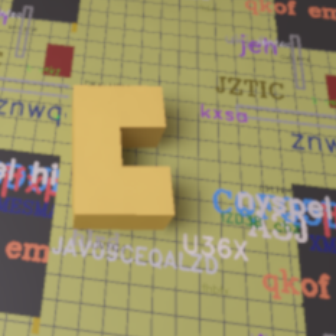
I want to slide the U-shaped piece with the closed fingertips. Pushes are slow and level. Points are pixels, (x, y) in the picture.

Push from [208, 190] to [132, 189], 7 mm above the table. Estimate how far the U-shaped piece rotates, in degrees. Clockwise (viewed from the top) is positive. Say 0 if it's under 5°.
19
